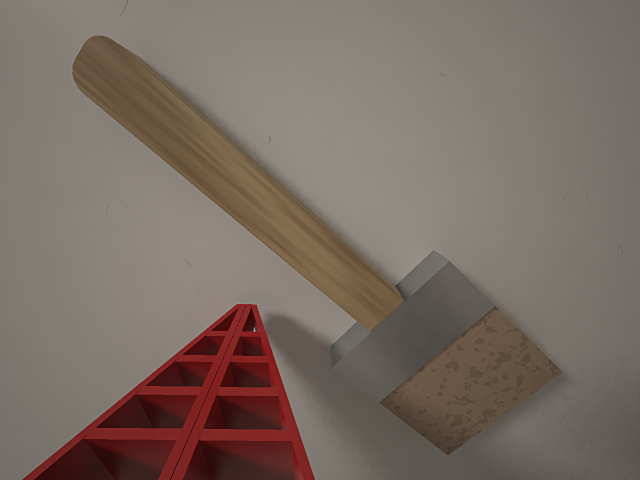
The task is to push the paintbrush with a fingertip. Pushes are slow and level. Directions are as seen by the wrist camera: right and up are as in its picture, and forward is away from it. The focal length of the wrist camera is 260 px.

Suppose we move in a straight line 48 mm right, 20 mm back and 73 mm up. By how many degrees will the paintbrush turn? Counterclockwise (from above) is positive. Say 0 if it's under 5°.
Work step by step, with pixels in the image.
The push goes from [248, 314] to [380, 103].
In the image, it goes mostly up.
The center of mass is at [380, 305].
The push's line passes left of the center of mass.
Pushing up, left of the center of mass, turns it clockwise.
Answer: -36
